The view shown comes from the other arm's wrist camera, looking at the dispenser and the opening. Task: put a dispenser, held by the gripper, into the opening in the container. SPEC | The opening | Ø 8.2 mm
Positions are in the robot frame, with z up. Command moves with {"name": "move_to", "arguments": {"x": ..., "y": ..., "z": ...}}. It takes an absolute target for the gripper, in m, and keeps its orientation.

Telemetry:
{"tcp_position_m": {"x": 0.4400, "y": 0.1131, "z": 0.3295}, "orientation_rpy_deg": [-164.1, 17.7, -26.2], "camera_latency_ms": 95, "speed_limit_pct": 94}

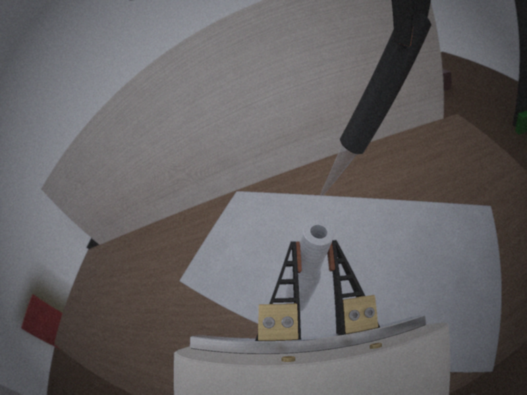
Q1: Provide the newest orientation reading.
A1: [-164.1, 17.7, -26.2]
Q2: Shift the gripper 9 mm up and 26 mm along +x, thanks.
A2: {"name": "move_to", "arguments": {"x": 0.4660, "y": 0.1131, "z": 0.3385}}
